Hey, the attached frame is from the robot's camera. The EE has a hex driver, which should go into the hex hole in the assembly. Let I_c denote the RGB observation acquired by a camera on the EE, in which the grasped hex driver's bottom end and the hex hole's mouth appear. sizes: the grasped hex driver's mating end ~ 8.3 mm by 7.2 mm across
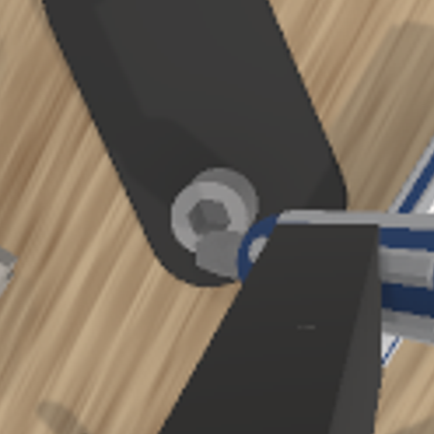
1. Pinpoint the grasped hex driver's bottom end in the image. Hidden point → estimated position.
(212,251)
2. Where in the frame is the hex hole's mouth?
(209,218)
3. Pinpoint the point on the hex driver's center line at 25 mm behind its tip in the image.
(260,257)
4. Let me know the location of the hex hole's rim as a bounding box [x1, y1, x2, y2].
[187, 198, 230, 238]
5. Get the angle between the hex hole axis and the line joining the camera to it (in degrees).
20
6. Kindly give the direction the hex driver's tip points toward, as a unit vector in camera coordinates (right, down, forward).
[-0.53, 0.10, 0.84]
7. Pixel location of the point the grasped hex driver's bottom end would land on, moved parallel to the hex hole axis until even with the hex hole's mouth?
(219,242)
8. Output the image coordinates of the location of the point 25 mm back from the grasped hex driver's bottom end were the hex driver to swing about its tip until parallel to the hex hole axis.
(180,297)
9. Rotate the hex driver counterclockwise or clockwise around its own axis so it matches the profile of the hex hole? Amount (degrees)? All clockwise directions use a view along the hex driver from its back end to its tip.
21° counterclockwise
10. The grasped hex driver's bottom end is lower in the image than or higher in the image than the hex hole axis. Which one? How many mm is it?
5 mm lower
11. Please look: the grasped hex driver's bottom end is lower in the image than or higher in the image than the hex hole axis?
Lower
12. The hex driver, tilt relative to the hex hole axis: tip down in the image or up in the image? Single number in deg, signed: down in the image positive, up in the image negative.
+13
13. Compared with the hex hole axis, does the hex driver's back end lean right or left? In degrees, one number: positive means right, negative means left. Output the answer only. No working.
+32
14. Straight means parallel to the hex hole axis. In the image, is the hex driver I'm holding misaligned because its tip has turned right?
No
